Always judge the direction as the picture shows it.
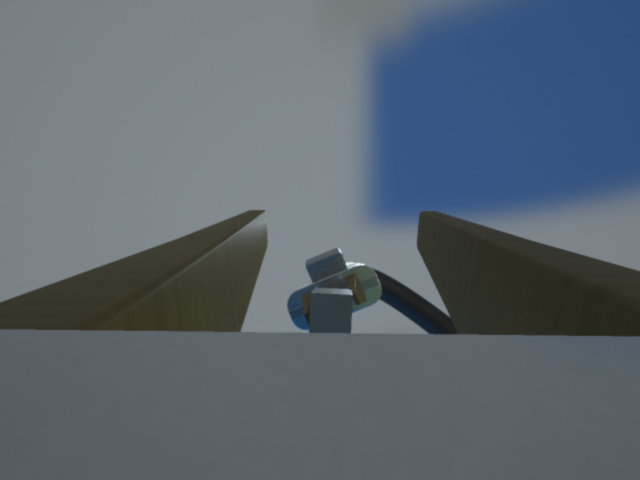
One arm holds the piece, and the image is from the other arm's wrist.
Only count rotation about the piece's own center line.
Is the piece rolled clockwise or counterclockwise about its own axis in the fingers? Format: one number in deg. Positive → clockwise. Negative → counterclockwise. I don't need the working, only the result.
25.0
